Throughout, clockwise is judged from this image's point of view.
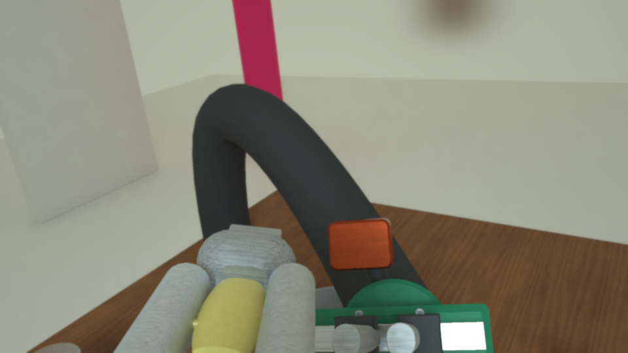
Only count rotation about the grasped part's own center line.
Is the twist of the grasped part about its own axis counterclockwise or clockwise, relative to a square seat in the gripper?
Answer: clockwise

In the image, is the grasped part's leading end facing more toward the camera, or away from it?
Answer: away
